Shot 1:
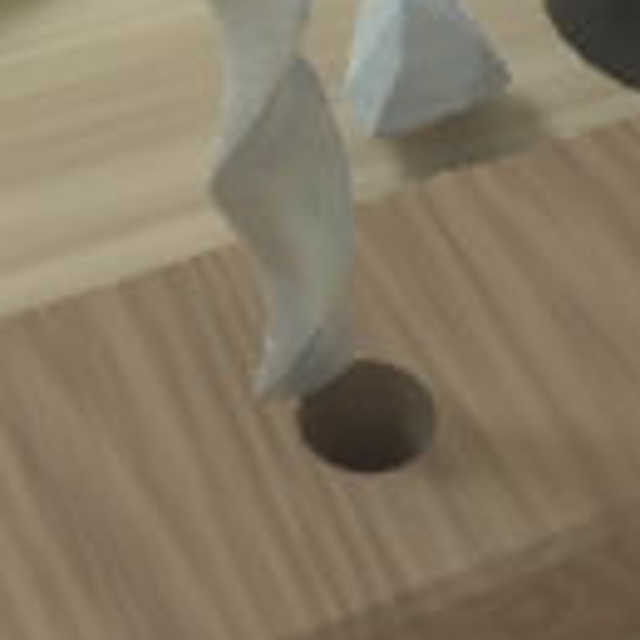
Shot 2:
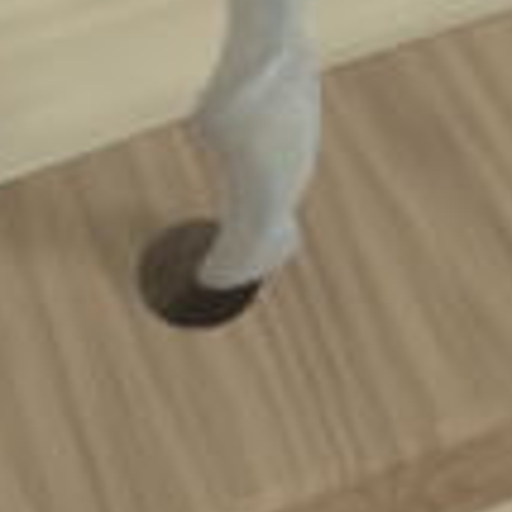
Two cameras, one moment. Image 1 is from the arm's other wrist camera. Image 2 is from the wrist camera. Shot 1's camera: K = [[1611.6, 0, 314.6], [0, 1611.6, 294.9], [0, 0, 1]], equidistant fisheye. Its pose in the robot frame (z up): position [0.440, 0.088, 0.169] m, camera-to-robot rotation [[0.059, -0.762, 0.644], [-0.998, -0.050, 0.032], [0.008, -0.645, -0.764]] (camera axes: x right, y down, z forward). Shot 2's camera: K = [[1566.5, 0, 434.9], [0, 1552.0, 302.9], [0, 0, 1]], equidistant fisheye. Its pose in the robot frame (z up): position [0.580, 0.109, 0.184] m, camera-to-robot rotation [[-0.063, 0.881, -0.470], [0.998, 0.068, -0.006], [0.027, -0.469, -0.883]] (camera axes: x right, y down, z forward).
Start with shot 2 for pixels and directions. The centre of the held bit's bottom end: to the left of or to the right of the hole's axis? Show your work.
Leading end at [248, 257], hole at [199, 273]
Gap along the axis ≈ 4.9 mm
Pushed straight in, it lands at [253, 284]
Its miss has a component of 50.7 px to the right
Scale that way ≈ 11.44 px/mm
Offset = 50.7 / 11.44 = 4.4 mm
=> right

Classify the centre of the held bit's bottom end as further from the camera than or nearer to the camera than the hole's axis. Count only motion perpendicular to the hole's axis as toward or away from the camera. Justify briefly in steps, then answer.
Shot 2: leading end at [248, 257], hole at [199, 273]
Shot 1: leading end at [306, 367], hole at [366, 415]
Let g be the gap along the axis, d the offset away from shot 2's camera, and s the offset to the right in shot 2
s ≈ 4.4 mm
In shot 2 it looks 0.5 mm out along the axis: 0.5 g + 0.87 d - 0.03 s = 0.5
In shot 1 it looks 3.5 mm out along the axis: 0.59 g - 0.77 d - 0.24 s = 3.5
Solving: g = 5.0 mm, d = -2.1 mm
=> nearer

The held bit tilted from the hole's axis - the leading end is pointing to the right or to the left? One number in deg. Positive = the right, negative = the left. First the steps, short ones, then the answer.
Leading end at [248, 257]
30 mm back along its center line: [258, 36]
If it were straight, that would be at [216, 40]
The difference has a component of 42.4 px to the right
At about 14.67 px/mm, that's 42.4 / 14.67 = 2.9 mm
Its rear end leans asin(2.9 / 30) = 6° that way, so its leading end points to the left
=> -6
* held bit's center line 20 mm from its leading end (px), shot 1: [280, 192]
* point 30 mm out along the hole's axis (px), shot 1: [381, 146]
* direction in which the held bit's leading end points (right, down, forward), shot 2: [-0.12, 0.48, 0.87]
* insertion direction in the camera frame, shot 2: [-0.03, 0.47, 0.88]
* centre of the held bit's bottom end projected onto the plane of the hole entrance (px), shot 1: [306, 404]

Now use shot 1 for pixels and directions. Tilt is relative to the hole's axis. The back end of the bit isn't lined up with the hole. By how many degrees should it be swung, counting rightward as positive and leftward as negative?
+5°

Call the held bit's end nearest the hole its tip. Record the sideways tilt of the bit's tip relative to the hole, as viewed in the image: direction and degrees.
Right, 5°
